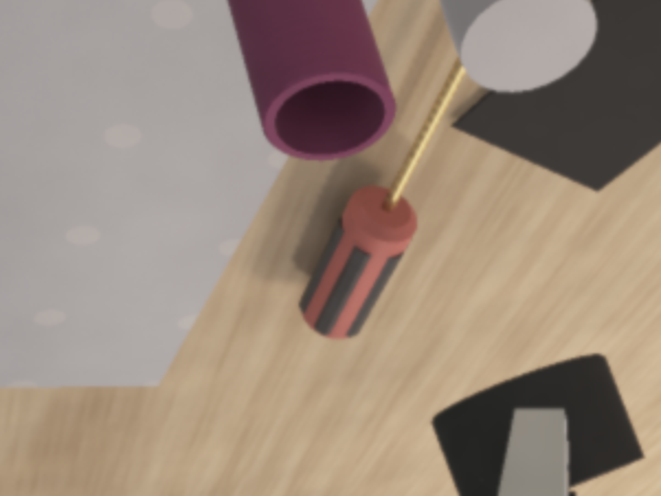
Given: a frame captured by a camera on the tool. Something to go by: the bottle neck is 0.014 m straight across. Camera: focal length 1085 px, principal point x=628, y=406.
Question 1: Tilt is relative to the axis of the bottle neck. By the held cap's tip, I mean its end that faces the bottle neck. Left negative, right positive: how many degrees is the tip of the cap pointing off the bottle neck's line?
-3°
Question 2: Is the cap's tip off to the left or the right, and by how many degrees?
The left, 3°
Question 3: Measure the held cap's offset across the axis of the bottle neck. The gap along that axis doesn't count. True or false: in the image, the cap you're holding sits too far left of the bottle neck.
False
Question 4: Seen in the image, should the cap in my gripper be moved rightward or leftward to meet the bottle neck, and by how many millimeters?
Leftward, 9.7 mm
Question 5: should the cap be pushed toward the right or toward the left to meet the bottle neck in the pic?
toward the left
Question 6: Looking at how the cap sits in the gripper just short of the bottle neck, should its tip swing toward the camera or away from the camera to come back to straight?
Its tip should swing 17° away from the camera.
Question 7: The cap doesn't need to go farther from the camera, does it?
No, it doesn't.
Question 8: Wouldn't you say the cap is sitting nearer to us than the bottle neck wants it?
No
